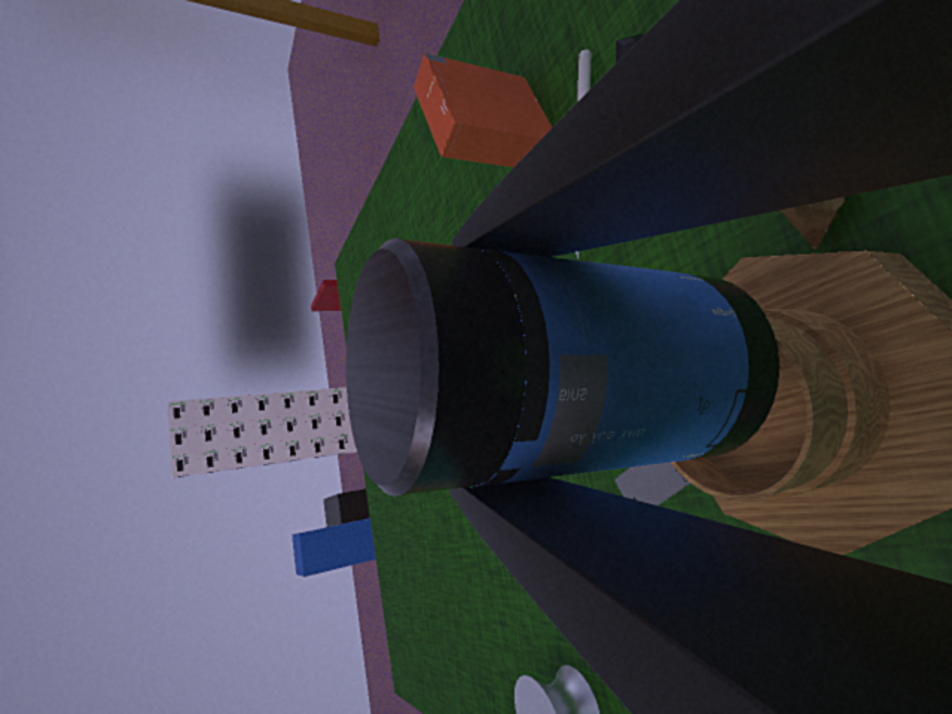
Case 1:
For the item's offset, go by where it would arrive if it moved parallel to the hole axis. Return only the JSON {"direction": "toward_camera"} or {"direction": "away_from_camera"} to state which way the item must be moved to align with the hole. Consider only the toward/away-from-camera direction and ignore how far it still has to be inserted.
{"direction": "away_from_camera"}
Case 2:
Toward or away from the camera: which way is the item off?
Toward the camera
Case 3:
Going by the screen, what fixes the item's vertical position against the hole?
Bring it lower
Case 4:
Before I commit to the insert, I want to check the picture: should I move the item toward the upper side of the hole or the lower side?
Move it toward the lower side in the picture.
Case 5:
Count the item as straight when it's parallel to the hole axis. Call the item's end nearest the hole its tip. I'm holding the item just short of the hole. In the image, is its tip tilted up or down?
Down
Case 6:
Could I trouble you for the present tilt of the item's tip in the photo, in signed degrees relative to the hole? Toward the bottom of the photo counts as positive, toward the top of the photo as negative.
+3°
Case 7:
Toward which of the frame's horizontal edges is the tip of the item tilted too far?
Toward the bottom edge
